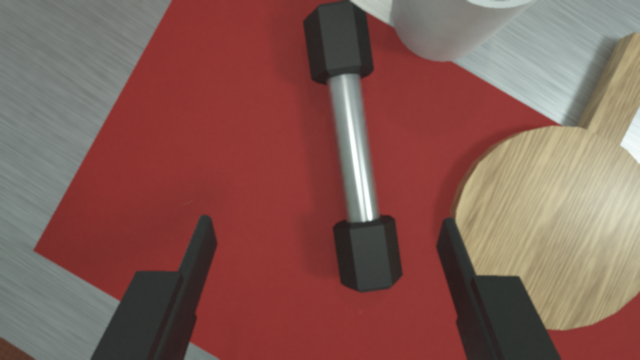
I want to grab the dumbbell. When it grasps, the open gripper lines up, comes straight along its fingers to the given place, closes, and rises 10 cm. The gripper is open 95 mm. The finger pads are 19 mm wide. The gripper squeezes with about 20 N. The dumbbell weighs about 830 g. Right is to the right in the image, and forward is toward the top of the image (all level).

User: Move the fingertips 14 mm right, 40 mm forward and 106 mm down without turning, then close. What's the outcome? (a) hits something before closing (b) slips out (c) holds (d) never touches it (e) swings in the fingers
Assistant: c

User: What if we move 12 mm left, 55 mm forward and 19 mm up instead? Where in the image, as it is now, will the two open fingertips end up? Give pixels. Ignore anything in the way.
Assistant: [166, 90] and [421, 91]

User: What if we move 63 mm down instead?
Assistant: [247, 212] and [406, 213]

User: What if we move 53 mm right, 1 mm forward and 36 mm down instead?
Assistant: [336, 216] and [520, 218]

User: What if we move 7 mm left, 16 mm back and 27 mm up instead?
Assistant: [175, 286] and [442, 290]
